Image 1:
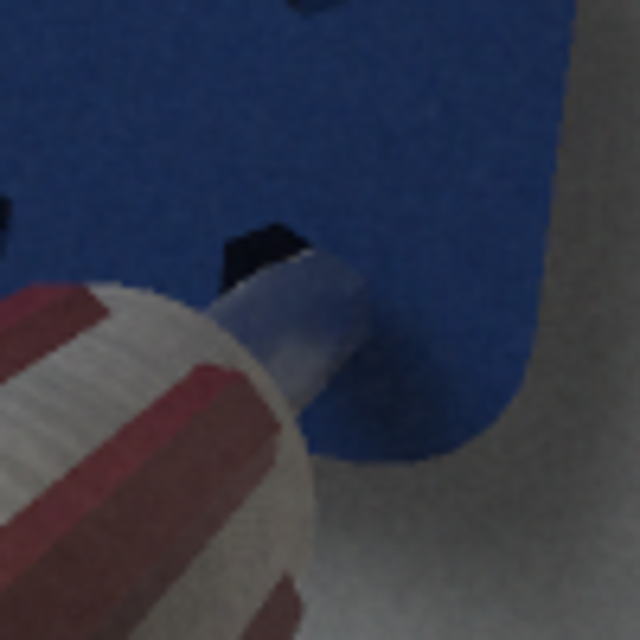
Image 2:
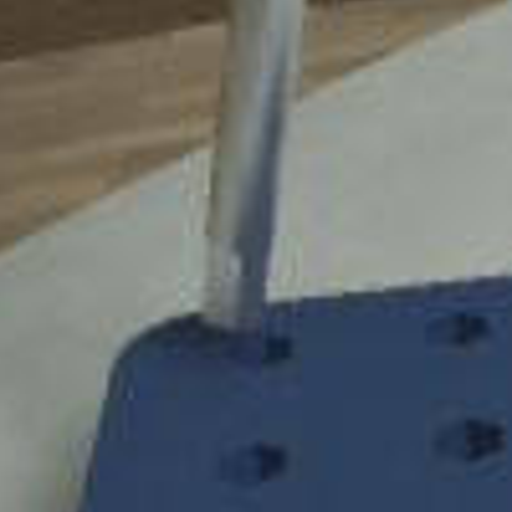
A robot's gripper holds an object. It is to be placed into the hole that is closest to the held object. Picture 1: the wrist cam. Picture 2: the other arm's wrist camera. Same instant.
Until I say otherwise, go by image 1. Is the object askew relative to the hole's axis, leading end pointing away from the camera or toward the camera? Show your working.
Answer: Leading end at (319, 300)
50 mm back along its center line: (161, 442)
If it were straight, that would be at (431, 591)
The difference has a component of 197.7 px toward the camera
At about 21.95 px/mm, that's 197.7 / 21.95 = 9.0 mm
Its tail end leans asin(9.0 / 50) = 10° that way, so its leading end points away from the camera
Final answer: away
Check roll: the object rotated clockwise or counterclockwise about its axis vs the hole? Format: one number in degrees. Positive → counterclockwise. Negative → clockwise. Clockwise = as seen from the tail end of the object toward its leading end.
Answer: 7
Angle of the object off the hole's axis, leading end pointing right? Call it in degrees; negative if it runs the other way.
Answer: 11
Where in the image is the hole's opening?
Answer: (273, 278)
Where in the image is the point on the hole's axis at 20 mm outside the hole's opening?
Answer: (302, 365)
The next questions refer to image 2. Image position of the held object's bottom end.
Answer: (231, 316)
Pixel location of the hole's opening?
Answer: (261, 351)
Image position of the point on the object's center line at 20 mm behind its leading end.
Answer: (248, 152)
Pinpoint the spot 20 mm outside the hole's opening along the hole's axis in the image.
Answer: (231, 186)
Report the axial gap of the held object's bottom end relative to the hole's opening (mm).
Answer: 5.0
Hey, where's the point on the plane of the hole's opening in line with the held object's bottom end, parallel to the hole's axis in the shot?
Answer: (239, 355)
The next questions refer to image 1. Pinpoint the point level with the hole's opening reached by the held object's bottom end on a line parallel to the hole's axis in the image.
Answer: (311, 280)
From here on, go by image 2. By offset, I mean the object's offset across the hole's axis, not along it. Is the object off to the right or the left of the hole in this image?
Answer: The left
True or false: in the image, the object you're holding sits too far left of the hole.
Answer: True
